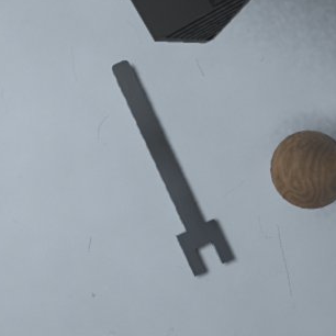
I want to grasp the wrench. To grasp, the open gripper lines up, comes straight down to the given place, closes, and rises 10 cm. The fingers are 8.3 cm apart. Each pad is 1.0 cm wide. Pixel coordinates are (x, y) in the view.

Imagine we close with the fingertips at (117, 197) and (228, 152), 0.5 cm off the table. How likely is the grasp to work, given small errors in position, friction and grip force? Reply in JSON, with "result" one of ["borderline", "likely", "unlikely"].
{"result": "borderline"}
